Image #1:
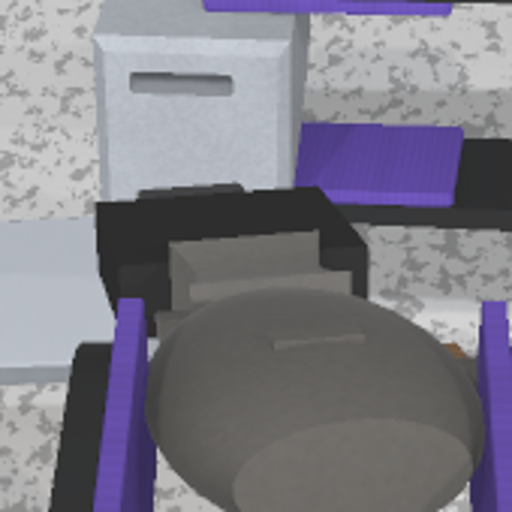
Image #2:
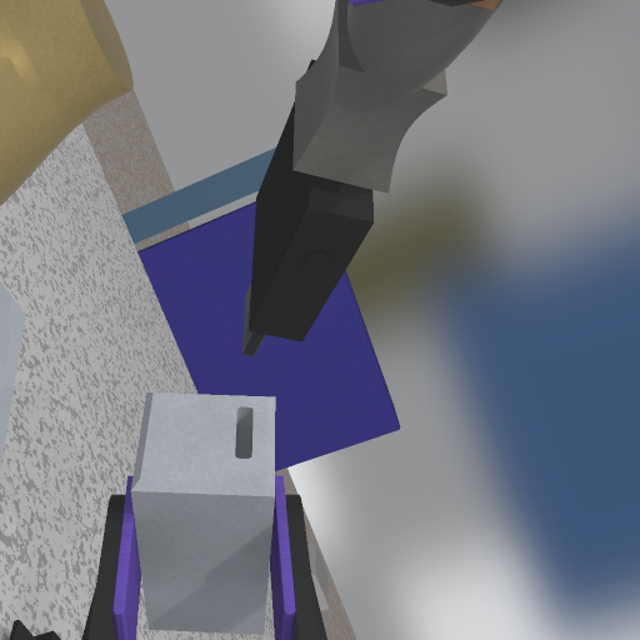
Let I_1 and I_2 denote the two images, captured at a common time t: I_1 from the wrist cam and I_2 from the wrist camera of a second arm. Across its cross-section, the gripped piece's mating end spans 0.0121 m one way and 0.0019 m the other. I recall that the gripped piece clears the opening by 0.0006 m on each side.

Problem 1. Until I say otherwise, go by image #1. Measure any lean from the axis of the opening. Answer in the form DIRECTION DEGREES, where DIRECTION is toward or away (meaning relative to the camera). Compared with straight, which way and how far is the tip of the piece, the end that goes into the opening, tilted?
away 18.0
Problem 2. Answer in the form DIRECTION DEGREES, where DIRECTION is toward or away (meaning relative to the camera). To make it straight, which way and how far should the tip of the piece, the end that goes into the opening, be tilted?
toward 18.0
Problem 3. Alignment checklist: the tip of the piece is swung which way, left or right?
left
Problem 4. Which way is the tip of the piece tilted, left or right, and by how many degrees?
Left, 10.9 degrees
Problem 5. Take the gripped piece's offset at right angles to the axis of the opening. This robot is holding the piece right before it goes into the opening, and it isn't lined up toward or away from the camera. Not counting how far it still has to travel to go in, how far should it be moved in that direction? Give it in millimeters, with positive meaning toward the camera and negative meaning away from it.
-1 mm
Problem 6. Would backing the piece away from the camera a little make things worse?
No
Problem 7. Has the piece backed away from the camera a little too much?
No
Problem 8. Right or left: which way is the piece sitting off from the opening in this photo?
right
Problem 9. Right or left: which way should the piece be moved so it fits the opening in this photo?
left
